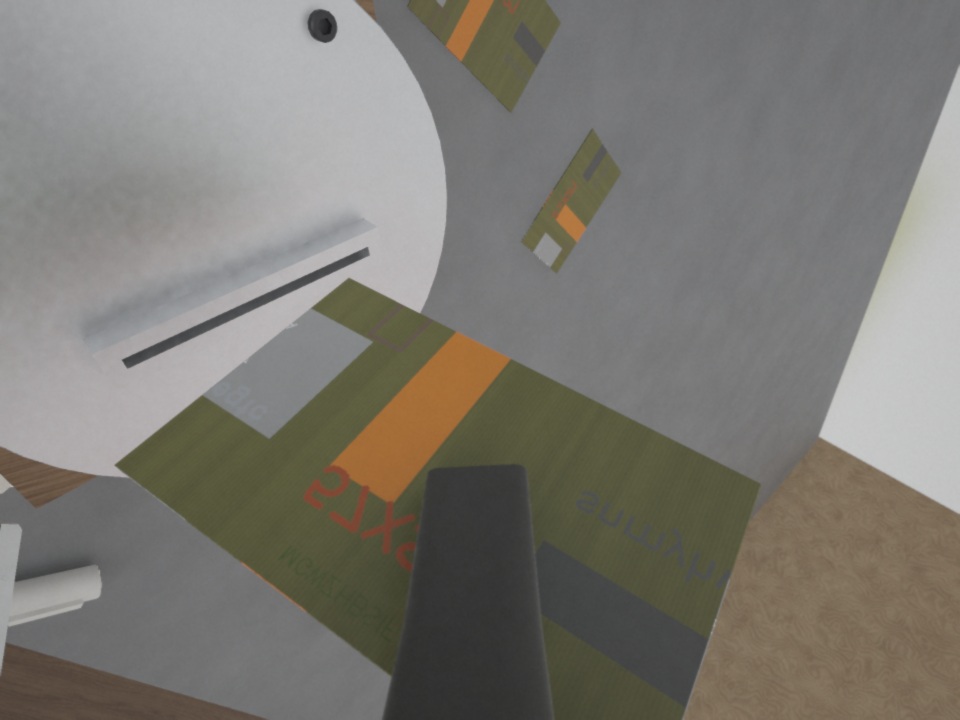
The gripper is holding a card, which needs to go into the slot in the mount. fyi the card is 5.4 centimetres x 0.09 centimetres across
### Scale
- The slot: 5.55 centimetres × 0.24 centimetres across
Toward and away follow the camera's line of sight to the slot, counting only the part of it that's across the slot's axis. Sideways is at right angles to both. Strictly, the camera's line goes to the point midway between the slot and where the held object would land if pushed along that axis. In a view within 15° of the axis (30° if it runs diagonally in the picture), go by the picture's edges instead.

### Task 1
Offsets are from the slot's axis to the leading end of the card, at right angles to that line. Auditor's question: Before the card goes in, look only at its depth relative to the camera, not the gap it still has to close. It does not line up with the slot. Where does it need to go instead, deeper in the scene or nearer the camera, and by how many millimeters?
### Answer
Deeper in the scene, 5.6 mm
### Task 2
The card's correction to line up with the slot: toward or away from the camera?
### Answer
Away
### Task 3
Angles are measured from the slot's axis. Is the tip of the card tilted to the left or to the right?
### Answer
The tip is tilted to the left.
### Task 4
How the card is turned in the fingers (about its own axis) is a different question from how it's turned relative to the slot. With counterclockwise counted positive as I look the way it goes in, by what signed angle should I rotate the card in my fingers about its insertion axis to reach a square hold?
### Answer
-2°
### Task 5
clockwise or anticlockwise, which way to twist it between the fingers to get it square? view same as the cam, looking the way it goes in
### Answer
clockwise
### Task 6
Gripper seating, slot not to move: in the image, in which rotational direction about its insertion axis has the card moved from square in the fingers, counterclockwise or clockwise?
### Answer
Counterclockwise
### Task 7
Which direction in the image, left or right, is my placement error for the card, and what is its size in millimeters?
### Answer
Left, 8.7 mm
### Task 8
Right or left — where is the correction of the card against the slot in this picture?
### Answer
Right
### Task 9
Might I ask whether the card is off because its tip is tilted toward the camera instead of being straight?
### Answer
Yes
